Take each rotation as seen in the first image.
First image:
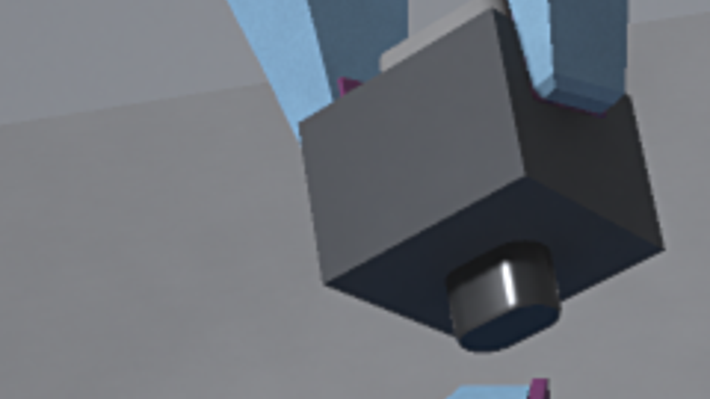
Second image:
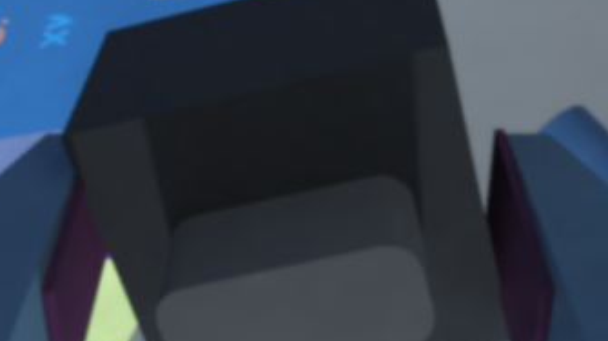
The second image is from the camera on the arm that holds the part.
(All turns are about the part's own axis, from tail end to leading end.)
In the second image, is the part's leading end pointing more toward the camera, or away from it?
Away

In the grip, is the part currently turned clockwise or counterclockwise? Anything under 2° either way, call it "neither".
Clockwise

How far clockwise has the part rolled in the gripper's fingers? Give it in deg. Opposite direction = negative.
15
